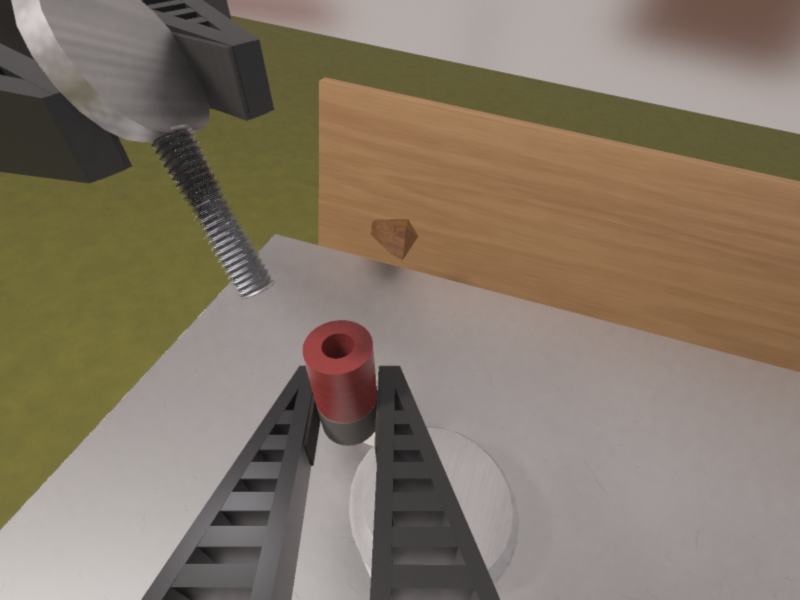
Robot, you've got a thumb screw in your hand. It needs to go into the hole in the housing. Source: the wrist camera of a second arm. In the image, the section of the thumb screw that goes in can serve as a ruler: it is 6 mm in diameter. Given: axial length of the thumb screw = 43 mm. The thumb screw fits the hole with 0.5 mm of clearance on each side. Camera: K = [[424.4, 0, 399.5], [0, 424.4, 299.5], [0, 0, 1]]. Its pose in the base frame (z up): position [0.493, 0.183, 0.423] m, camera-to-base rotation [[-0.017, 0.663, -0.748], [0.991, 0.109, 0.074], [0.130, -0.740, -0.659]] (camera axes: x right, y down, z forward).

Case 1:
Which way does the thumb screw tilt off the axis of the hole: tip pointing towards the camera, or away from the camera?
towards
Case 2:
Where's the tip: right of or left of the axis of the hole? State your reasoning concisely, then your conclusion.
Tip at (257, 291), hole at (337, 345)
Gap along the axis ≈ 23.8 mm
Pushed straight in, it lands at (287, 380)
Its miss has a component of 56.9 px left
Scale that way ≈ 5.08 px/mm
Offset = 56.9 / 5.08 = 11.2 mm
Answer: left
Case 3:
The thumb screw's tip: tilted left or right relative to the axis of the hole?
right
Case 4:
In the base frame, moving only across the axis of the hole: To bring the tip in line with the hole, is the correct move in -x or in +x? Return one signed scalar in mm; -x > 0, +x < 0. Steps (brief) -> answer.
Move right ≈ 11.2 mm, along [-0.34, 0.93, 0.15]
Move away from the camera ≈ 5.3 mm, along [-0.94, -0.34, -0.01]
x: 11.2 × -0.34 + 5.3 × -0.94 = -8.8 mm
Answer: 8.8
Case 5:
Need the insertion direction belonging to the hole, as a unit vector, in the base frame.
[-0.04, 0.14, -0.99]
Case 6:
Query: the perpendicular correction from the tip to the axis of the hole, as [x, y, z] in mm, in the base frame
[-8.8, 8.6, 1.6]
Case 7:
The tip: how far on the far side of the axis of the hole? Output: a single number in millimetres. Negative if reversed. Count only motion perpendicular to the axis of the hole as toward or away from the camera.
-5.3
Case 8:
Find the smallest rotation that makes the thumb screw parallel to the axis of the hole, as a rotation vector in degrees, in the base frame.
[-22, 21, 4]
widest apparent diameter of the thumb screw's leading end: 39 px
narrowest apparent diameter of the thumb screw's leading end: 7 px
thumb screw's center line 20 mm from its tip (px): (188, 166)
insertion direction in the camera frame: [0.01, 0.72, 0.70]
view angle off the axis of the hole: 41°
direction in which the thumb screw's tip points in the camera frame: [0.38, 0.86, 0.33]
